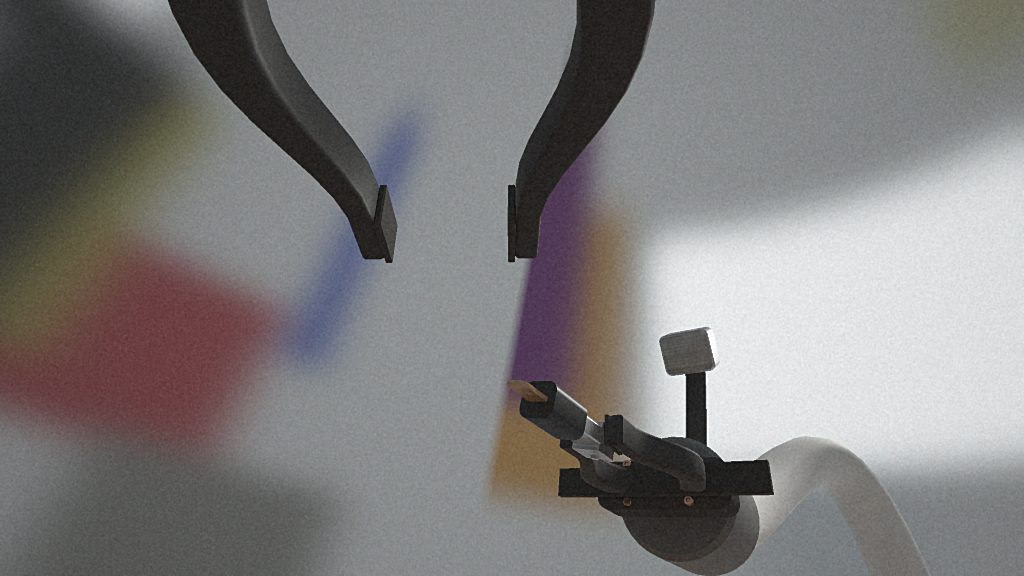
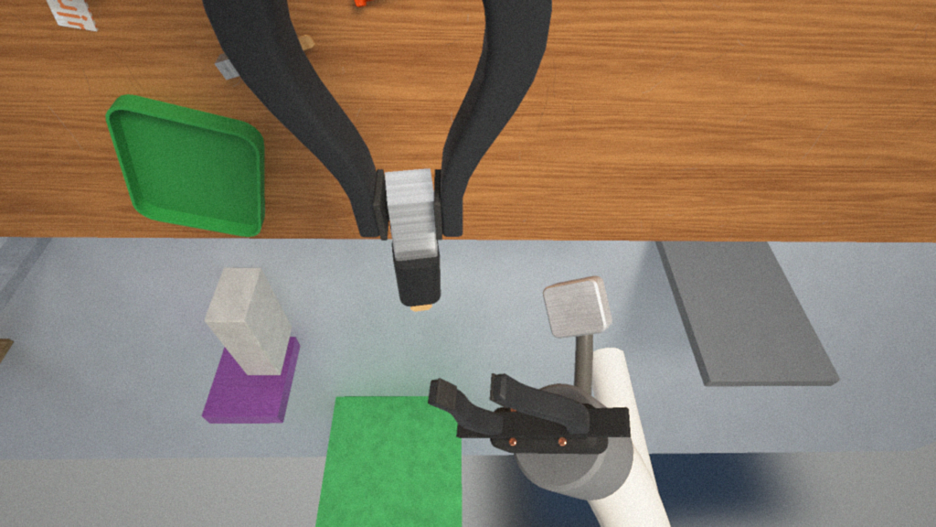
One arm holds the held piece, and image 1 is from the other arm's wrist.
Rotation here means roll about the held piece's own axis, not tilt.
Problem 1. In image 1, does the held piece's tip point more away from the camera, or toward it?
toward
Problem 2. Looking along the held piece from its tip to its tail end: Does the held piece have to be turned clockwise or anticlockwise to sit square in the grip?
anticlockwise
